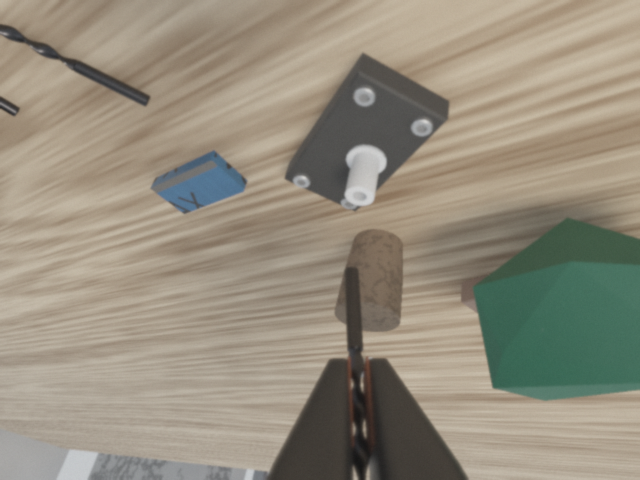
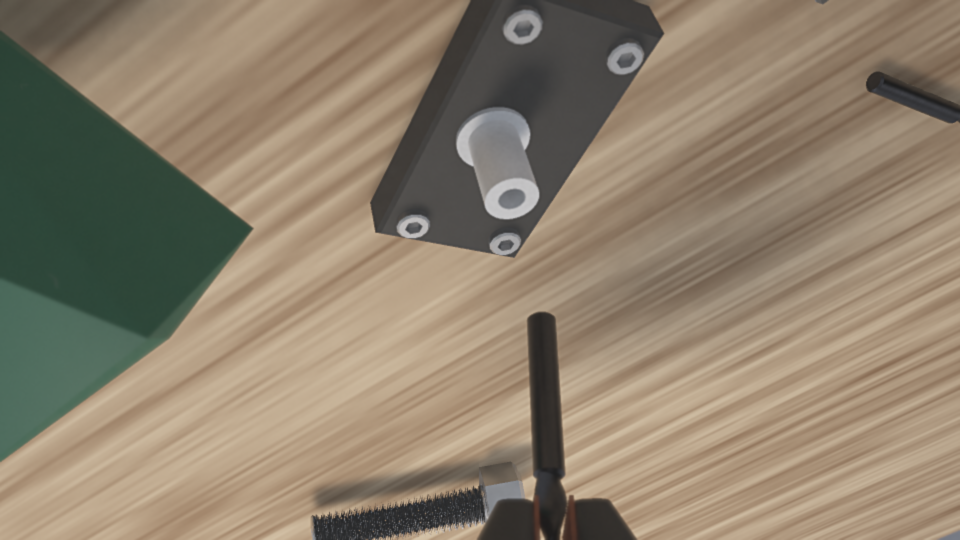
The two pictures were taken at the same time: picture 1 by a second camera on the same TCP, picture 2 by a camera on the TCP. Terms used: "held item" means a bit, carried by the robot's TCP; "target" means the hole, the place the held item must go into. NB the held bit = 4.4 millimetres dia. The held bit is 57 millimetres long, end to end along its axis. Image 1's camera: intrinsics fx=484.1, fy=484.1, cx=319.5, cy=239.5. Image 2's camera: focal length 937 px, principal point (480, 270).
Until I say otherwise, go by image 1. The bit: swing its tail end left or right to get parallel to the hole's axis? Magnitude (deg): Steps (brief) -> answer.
Leading end at (351, 269)
50 mm back along its center line: (360, 449)
If it were straight, that would be at (318, 448)
The difference has a component of 40.6 px right
At about 4.3 px/mm, that's 40.6 / 4.3 = 9.4 mm
Its tail end leans asin(9.4 / 50) = 11° that way, so its leading end points left
=> left, 11 deg
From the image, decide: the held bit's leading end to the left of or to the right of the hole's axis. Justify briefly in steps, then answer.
Leading end at (351, 269), hole at (359, 196)
Gap along the axis ≈ 26.8 mm
Pushed straight in, it lands at (363, 199)
Its miss has a component of 4.9 px right
Scale that way ≈ 3.11 px/mm
Offset = 4.9 / 3.11 = 1.6 mm
=> right
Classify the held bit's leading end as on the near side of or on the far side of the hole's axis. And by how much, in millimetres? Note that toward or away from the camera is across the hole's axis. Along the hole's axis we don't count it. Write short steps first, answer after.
Image 1: leading end at (351, 269), hole at (359, 196)
Image 2: leading end at (541, 317), hole at (512, 199)
Let g be the gap along the axis, d the offset away from image 1's camera, and s the offset to the right in image 1
s ≈ 1.6 mm
In image 1 it looks 21.5 mm out along the axis: 0.78 g + 0.63 d = 21.5
In image 2 it looks 18.2 mm out along the axis: 0.72 g - 0.67 d - 0.2 s = 18.2
Solving: g = 26.7 mm, d = 1.1 mm
=> far side, 1.1 mm
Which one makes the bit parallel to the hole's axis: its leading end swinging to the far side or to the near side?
near side
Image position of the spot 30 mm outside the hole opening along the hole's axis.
(344, 276)
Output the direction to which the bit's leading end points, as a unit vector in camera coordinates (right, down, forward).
[0.00, -0.79, 0.61]
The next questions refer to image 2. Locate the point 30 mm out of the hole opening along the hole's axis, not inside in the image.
(555, 338)
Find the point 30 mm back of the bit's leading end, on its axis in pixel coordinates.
(551, 508)
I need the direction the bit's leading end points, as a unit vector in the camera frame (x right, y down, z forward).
[0.00, -0.79, 0.61]
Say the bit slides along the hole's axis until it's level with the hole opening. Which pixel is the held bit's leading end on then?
(503, 195)
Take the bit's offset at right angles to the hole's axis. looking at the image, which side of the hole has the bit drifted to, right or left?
left
